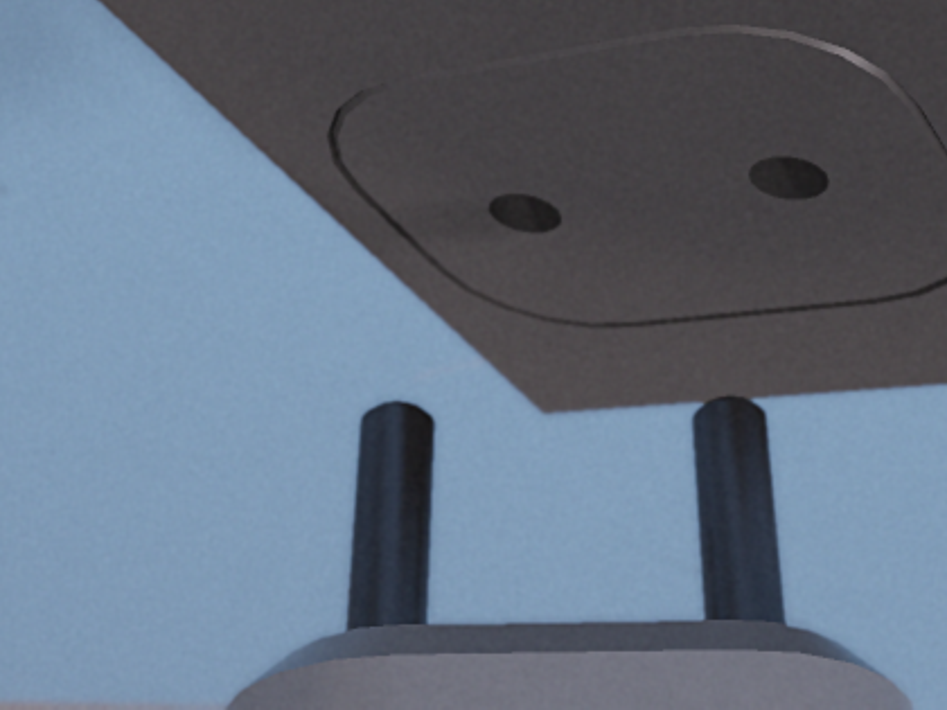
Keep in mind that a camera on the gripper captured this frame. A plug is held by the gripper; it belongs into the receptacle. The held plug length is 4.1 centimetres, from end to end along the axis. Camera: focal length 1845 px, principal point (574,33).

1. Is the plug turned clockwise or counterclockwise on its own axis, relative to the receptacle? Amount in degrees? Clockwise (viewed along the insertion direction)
28 degrees clockwise

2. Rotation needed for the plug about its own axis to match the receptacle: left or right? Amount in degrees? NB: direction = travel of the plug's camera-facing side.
28 degrees left

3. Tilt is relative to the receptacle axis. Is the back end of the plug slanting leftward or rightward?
It slants rightward.

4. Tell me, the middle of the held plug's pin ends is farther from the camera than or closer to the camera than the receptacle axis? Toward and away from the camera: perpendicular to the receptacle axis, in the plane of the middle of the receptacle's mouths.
closer

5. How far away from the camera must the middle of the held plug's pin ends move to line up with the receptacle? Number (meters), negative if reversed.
+0.003

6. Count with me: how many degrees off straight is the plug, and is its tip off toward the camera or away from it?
6 degrees, away from the camera.

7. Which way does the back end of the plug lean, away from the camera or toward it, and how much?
Toward the camera, 6 degrees.

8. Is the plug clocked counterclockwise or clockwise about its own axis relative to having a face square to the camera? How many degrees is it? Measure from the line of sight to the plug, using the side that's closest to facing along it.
0 degrees

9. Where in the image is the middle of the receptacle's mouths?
(651,196)

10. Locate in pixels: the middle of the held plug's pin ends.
(563,412)

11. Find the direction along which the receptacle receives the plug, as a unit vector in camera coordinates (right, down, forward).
[0.16, -0.80, 0.58]

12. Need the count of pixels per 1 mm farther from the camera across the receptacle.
8.0

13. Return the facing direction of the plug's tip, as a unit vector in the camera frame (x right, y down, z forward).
[-0.01, -0.76, 0.65]

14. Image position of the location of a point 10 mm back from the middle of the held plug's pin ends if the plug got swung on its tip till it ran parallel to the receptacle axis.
(532,581)

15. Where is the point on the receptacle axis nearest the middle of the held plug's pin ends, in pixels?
(611,444)

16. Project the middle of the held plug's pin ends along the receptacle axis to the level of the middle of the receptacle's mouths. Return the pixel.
(609,162)
